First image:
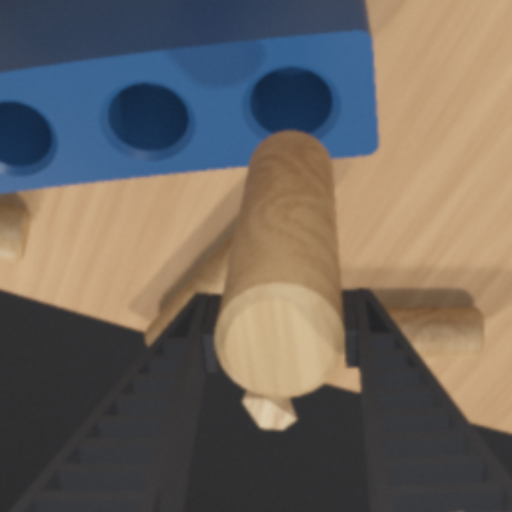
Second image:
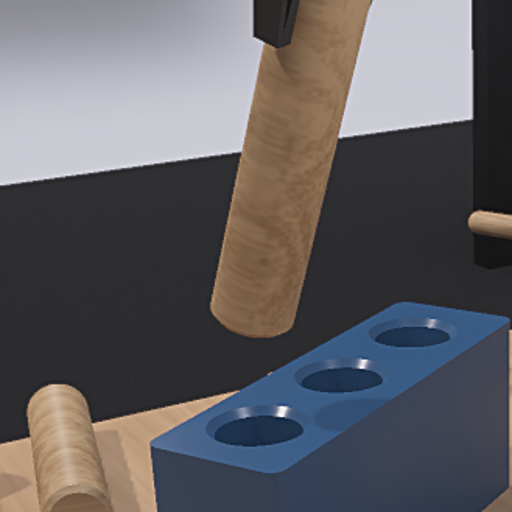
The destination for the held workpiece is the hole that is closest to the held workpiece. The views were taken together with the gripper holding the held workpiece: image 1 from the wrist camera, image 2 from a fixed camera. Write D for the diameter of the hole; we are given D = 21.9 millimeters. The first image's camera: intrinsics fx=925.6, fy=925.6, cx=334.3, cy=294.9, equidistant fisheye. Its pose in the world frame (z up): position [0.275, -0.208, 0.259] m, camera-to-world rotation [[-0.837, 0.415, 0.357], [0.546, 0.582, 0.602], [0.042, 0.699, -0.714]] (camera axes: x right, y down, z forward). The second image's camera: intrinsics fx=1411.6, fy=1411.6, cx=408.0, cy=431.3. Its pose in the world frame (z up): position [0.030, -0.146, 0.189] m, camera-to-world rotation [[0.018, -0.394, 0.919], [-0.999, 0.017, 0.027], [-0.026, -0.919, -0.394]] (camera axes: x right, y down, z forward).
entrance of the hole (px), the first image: (291, 107)
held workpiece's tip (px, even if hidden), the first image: (291, 169)
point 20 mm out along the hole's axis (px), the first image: (291, 151)
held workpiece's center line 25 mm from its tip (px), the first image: (288, 205)
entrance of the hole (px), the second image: (258, 425)
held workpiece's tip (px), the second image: (250, 319)
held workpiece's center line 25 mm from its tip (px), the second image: (271, 226)
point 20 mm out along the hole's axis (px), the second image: (252, 348)
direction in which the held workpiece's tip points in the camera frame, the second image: [-0.25, 0.81, 0.53]
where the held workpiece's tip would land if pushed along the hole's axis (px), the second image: (258, 424)
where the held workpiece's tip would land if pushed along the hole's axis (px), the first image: (290, 107)

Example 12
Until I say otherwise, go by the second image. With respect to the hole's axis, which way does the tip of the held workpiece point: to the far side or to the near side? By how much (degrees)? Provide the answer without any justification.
11.8° to the far side

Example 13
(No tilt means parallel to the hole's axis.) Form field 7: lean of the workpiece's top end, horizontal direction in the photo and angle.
Right, 14.5°

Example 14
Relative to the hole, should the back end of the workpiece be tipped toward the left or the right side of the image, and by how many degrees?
Toward the left side, 14.5 degrees
